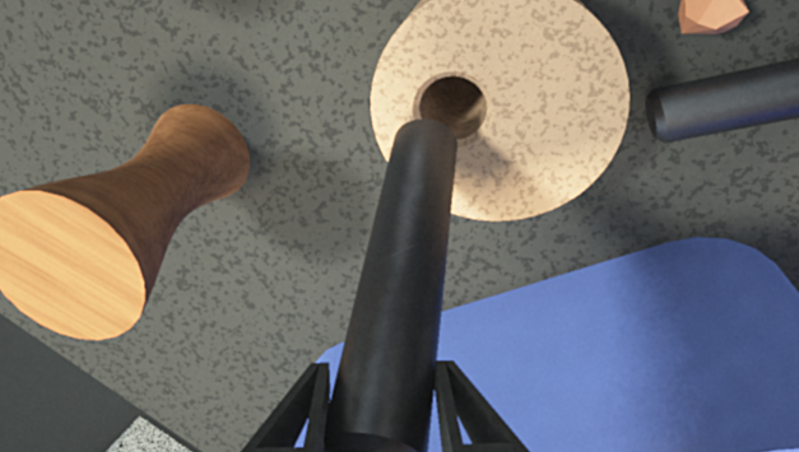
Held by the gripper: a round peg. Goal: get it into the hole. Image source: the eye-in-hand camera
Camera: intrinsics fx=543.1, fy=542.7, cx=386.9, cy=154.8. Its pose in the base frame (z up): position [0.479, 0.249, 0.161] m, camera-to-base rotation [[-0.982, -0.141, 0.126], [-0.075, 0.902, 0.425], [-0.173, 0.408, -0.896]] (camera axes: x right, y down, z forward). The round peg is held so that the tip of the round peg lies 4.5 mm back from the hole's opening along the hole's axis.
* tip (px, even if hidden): (426, 139)
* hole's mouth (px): (452, 110)
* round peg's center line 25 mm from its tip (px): (413, 213)
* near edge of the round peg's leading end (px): (430, 121)
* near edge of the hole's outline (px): (460, 78)
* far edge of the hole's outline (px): (444, 141)
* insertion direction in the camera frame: [0.17, -0.41, 0.90]
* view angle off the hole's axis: 20°
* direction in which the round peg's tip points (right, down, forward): [0.16, -0.64, 0.75]
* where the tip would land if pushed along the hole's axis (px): (428, 133)
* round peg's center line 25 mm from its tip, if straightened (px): (412, 187)

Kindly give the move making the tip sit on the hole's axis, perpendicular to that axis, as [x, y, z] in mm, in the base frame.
[-5.3, -6.7, 0.0]

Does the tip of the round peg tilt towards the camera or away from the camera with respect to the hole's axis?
towards

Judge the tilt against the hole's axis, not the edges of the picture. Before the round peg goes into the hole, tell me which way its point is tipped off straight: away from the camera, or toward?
Toward

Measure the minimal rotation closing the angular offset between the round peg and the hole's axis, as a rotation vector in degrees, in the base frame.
[16, 2, 0]

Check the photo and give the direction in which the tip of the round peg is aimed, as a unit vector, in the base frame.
[0.03, -0.27, -0.96]

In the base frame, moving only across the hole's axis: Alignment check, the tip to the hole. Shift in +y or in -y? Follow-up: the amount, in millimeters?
6.7 mm -y

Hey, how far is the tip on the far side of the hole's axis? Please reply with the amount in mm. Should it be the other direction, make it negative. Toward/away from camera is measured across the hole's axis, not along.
7.2

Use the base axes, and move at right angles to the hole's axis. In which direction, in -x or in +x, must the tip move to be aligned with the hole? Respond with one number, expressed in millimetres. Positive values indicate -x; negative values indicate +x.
5.3
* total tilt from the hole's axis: 16°
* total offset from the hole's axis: 8.5 mm
